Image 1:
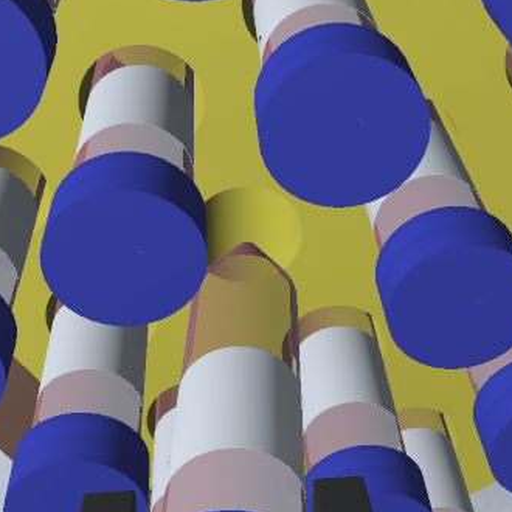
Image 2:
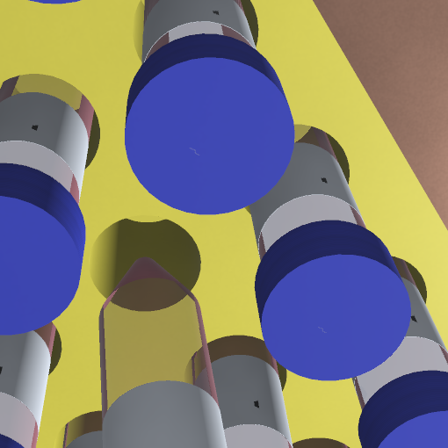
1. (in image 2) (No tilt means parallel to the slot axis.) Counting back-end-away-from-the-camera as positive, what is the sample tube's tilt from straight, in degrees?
4.2 degrees
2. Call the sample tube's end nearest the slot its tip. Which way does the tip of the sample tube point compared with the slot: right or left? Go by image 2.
Left
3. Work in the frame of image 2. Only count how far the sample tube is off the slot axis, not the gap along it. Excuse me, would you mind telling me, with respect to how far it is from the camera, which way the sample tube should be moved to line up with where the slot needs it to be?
Farther from the camera
